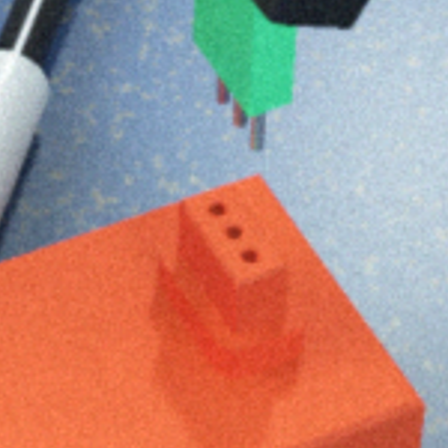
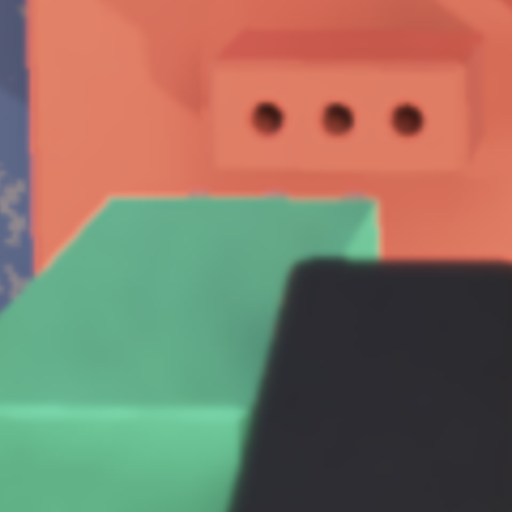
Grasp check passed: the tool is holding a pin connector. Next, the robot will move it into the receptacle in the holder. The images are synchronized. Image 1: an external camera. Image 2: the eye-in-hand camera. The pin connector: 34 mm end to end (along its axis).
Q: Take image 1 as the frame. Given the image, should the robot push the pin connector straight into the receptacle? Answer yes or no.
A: Yes. It's lined up and straight, so guide it straight in.

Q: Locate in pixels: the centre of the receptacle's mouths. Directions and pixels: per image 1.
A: (233, 231)

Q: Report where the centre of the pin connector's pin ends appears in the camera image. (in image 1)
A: (239, 123)

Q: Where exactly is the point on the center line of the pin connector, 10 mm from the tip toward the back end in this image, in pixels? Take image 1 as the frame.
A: (243, 45)

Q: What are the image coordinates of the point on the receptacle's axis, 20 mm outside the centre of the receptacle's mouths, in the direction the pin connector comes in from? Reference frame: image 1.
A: (240, 84)

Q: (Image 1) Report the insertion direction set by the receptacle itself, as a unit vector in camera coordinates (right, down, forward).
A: [-0.04, 0.73, 0.68]

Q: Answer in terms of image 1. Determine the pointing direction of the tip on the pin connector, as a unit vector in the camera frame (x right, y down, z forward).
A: [-0.04, 0.73, 0.68]

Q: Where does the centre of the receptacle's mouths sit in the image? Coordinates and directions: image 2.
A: (336, 120)

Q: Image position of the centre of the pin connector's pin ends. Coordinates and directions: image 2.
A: (276, 204)

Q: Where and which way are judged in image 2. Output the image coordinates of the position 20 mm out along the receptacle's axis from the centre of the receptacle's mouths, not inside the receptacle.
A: (253, 234)

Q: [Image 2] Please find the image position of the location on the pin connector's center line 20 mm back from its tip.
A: (174, 345)

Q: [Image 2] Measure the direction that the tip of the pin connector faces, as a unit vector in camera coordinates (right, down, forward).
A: [0.00, -0.13, 0.99]

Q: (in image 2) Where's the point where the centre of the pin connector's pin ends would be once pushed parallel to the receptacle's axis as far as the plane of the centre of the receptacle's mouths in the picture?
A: (336, 122)

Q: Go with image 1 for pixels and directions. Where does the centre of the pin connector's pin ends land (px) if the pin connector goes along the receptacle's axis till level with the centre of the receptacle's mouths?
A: (234, 231)
